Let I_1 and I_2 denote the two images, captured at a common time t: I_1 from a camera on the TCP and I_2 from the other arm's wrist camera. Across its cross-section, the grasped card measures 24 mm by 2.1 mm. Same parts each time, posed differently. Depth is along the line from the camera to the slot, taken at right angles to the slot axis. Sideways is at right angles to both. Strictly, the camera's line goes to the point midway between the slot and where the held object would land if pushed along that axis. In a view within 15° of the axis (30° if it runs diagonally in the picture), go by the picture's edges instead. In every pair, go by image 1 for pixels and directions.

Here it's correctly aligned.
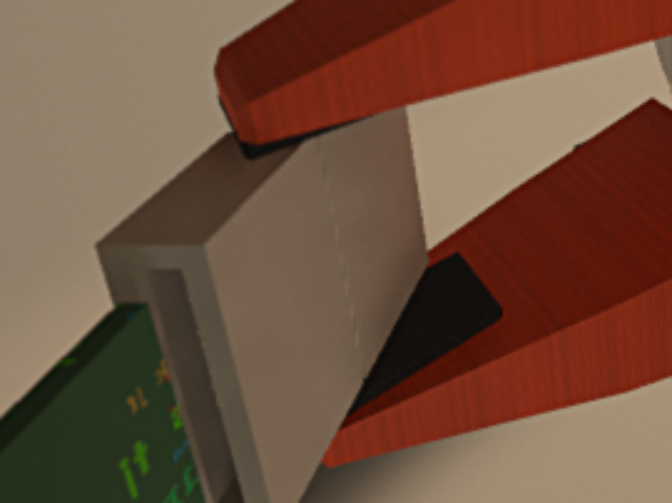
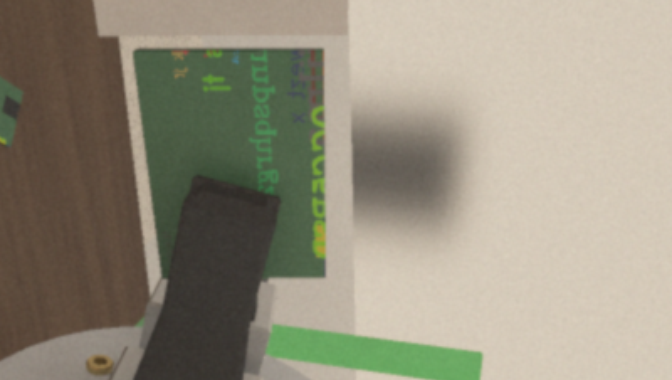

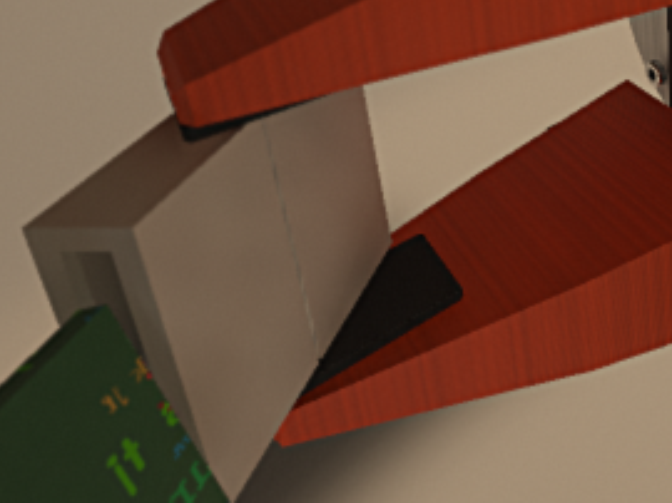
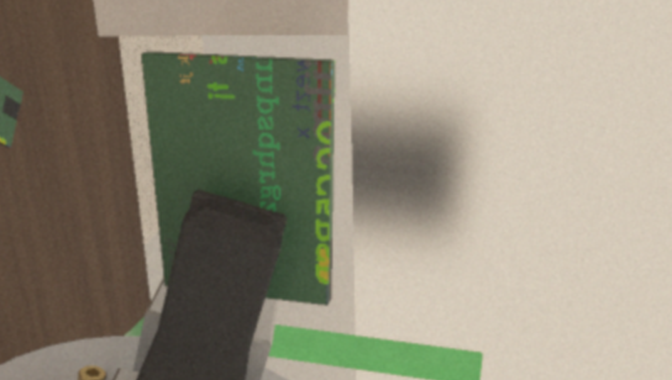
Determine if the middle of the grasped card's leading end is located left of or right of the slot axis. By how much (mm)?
4.4 mm right
